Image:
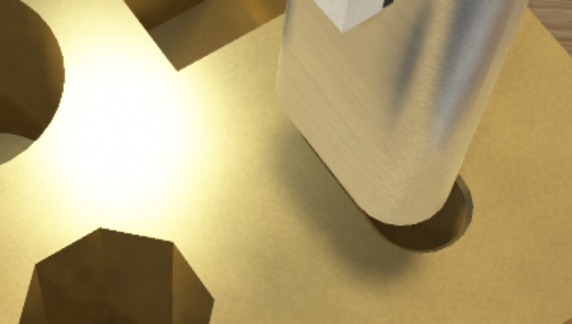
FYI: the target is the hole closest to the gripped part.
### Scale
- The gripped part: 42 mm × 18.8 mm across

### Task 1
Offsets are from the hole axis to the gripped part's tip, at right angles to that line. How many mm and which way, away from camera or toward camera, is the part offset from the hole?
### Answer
4 mm toward the camera.

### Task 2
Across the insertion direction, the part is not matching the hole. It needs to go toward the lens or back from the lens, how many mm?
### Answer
Back from the lens, 4 mm.

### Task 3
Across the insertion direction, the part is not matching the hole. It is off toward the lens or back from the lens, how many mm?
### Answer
Toward the lens, 4 mm.

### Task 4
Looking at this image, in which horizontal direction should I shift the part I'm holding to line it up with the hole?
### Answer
To the right.

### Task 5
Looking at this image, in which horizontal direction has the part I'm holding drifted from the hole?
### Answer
To the left.
